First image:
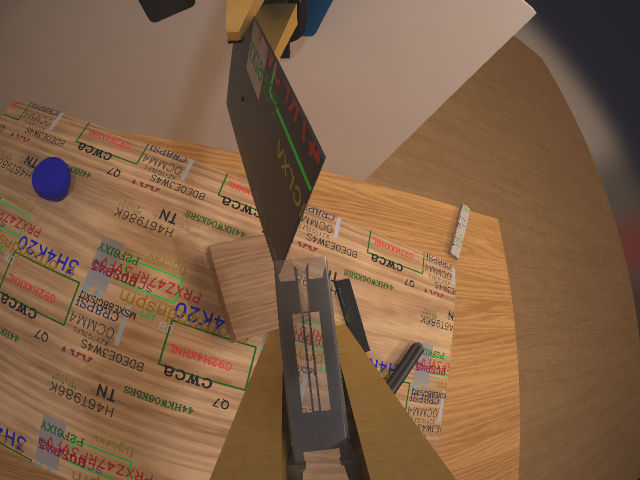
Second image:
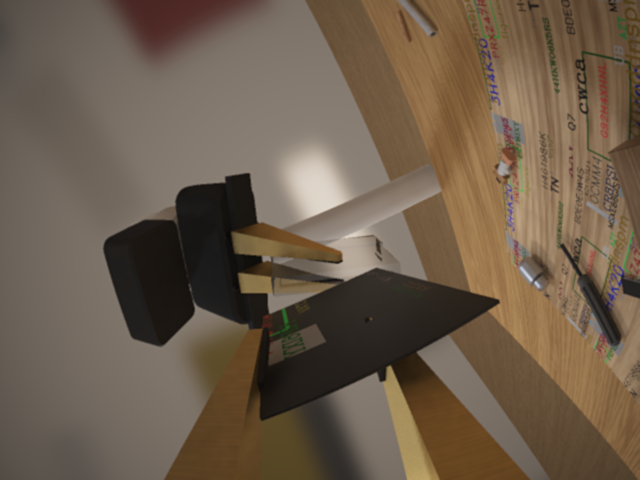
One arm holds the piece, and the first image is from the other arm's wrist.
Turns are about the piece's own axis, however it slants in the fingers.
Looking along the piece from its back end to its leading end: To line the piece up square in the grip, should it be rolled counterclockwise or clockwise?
clockwise
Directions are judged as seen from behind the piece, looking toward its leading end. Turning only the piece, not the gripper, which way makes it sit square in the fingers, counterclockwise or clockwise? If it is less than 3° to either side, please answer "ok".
clockwise
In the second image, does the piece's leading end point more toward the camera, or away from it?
away
